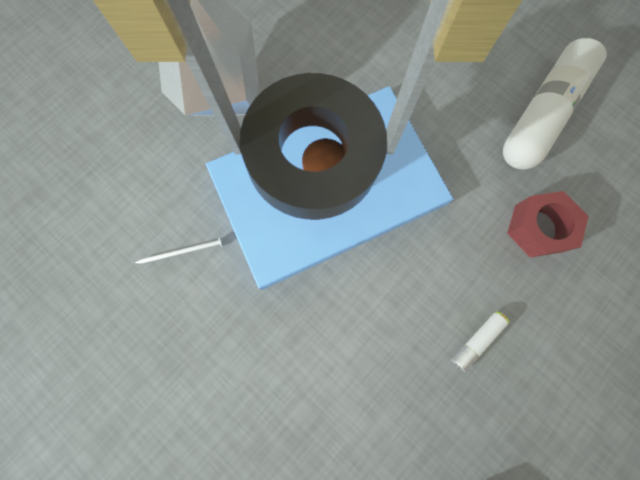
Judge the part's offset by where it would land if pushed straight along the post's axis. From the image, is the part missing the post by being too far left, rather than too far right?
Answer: Yes

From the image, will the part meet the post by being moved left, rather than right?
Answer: No

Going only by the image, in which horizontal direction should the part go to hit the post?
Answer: Rightward

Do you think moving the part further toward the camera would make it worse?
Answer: Yes

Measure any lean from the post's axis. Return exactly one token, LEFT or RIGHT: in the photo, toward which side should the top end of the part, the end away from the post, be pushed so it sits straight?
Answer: LEFT
